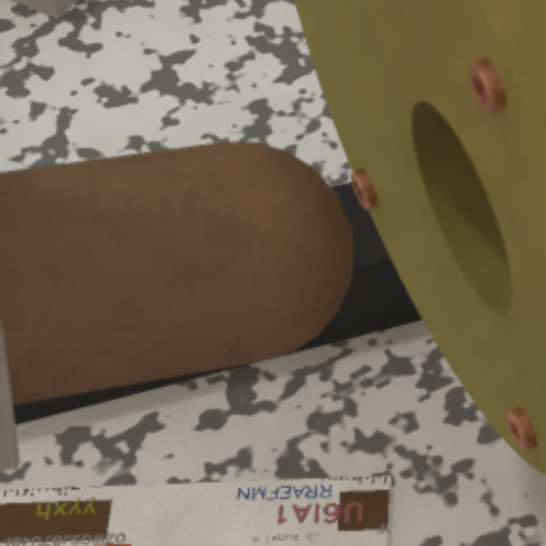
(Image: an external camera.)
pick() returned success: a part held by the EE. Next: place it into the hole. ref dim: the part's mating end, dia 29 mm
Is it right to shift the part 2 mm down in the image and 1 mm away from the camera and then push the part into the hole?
No. Swing the part's rear end 12.4° down in the image, pivoting on its tip. Then make that move, and push it straight in.
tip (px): (348, 236)
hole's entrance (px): (461, 209)
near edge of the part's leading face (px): (352, 234)
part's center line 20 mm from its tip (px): (199, 259)
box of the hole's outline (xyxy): [411, 100, 512, 313]
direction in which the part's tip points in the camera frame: [0.92, -0.19, 0.34]
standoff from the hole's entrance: 16 mm
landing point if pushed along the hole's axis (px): (456, 193)
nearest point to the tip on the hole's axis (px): (353, 252)
